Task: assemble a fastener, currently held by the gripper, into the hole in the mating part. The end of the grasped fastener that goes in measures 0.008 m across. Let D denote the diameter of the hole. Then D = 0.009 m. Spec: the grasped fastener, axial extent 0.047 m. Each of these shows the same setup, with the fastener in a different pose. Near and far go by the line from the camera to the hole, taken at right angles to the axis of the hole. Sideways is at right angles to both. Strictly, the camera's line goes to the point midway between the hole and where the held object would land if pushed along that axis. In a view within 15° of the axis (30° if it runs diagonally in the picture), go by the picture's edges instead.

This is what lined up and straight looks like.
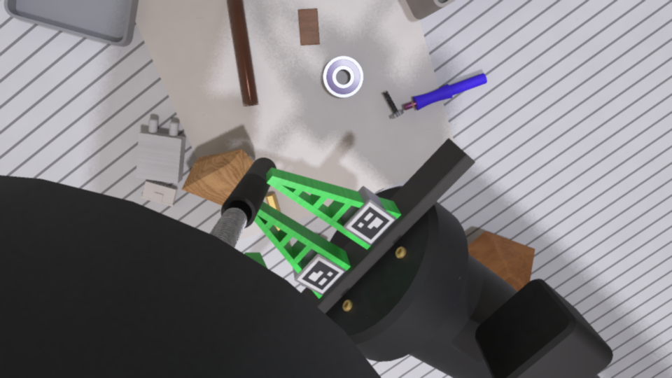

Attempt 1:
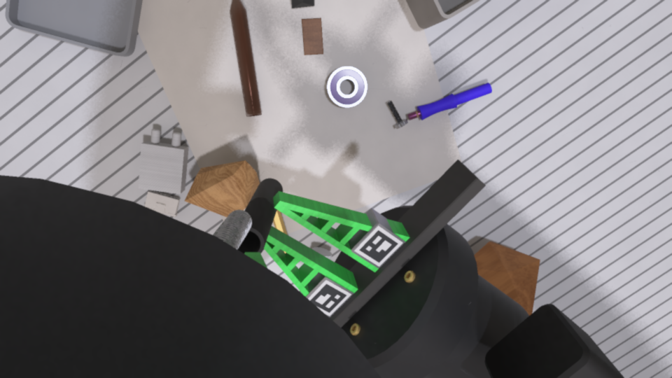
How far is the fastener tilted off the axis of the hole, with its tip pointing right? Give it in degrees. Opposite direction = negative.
2
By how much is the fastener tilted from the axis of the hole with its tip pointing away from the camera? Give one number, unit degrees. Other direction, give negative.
0
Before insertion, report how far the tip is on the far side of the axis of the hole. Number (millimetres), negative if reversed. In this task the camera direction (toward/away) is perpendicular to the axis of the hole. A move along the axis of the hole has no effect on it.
-6
